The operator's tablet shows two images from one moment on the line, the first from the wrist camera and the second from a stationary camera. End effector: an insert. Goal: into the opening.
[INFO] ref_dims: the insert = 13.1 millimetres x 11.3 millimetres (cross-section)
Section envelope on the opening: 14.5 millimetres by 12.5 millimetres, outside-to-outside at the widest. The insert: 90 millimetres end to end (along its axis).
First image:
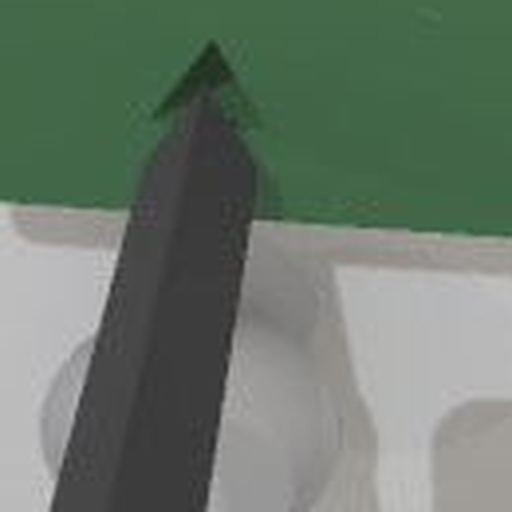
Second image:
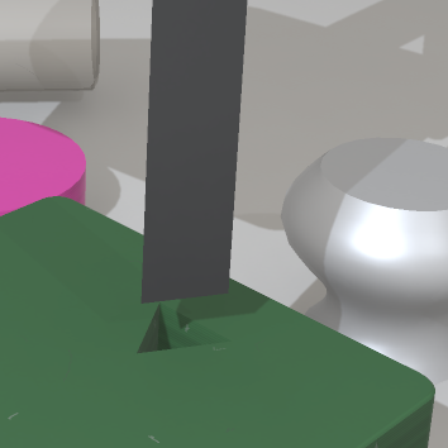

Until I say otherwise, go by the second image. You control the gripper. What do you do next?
It's lined up and straight, so slide it straight in.
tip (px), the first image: (202, 139)
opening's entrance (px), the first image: (210, 98)
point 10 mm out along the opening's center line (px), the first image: (198, 150)
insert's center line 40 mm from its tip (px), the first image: (142, 417)
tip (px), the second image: (177, 285)
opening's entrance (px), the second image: (175, 331)
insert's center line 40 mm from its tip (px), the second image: (189, 26)
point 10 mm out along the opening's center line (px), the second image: (178, 272)
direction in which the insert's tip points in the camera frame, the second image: [-0.02, 0.93, 0.38]
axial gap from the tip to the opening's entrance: 0.79 cm
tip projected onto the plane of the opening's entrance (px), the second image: (174, 331)
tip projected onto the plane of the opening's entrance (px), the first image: (211, 98)
